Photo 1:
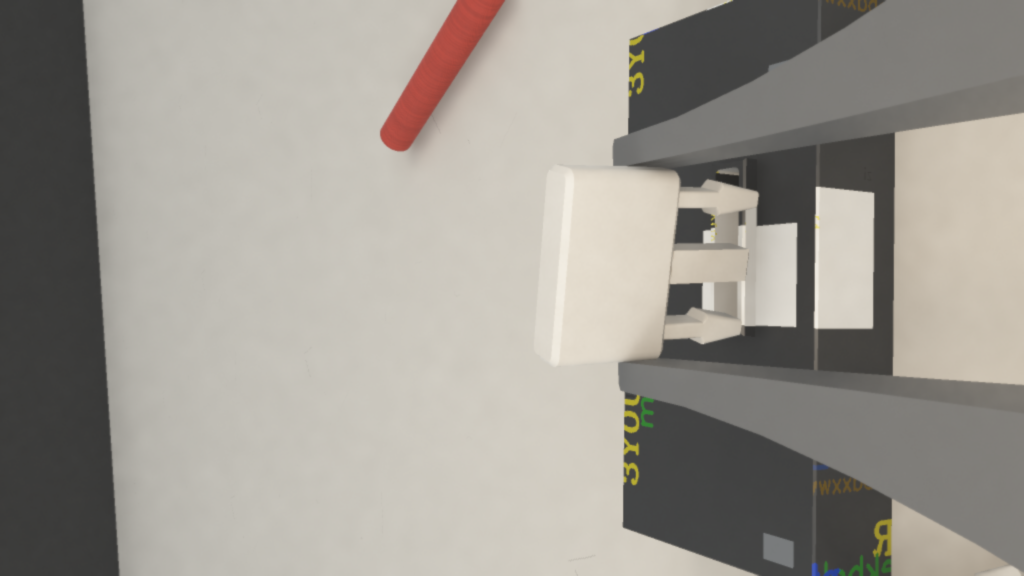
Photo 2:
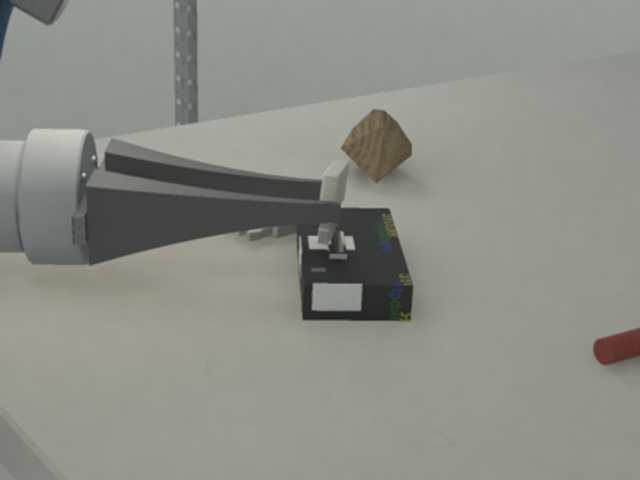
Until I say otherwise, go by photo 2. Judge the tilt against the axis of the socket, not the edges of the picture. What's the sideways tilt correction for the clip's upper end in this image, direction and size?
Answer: Left, 6°
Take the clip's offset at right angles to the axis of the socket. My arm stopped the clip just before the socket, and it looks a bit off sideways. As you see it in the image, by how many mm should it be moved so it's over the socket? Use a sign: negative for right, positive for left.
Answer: -5 mm
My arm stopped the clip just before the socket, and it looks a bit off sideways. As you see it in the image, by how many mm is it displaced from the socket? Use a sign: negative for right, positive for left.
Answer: +5 mm
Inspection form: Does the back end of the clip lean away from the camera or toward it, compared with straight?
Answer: The back end leans 4° away from the camera.
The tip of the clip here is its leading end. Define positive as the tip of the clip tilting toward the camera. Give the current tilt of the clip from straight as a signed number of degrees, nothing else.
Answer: 4
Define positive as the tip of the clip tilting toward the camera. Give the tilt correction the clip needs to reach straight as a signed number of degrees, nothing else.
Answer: -4
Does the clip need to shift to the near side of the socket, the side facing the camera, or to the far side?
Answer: near
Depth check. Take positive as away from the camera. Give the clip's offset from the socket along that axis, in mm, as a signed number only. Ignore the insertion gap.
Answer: +2
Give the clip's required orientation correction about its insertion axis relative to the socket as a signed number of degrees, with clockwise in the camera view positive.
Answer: -14°
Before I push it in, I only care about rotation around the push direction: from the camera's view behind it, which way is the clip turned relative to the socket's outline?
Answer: Clockwise
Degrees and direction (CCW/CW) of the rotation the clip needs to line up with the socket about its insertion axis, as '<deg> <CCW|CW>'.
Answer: 14 CCW
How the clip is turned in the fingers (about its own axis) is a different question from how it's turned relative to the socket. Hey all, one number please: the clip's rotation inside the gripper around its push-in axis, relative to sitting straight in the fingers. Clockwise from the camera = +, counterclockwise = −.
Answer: 14°
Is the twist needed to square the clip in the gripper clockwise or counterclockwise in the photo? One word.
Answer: counterclockwise
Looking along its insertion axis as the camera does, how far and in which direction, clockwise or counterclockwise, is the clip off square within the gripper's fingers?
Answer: It's 14° clockwise off square in the fingers.
